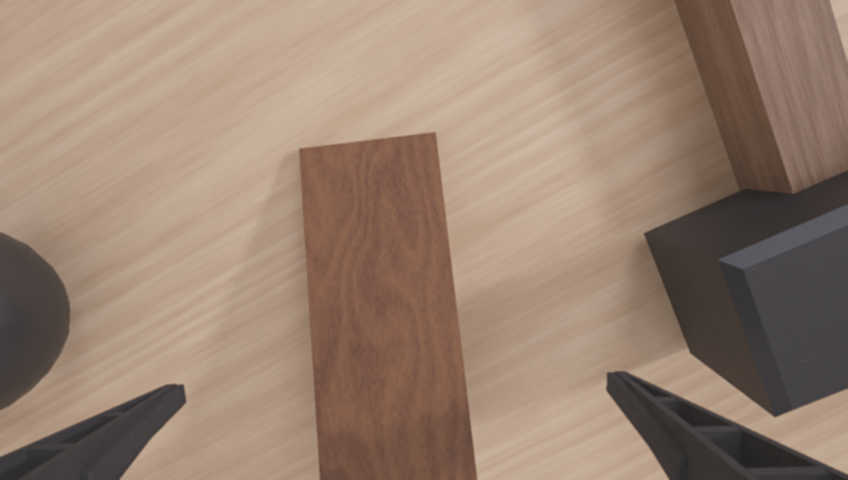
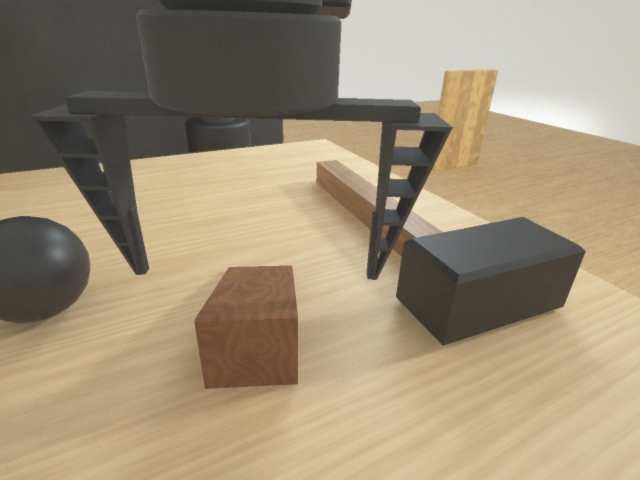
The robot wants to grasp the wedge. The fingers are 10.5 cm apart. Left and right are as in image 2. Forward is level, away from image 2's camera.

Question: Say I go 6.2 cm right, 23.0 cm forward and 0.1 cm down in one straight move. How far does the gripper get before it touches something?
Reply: All the way
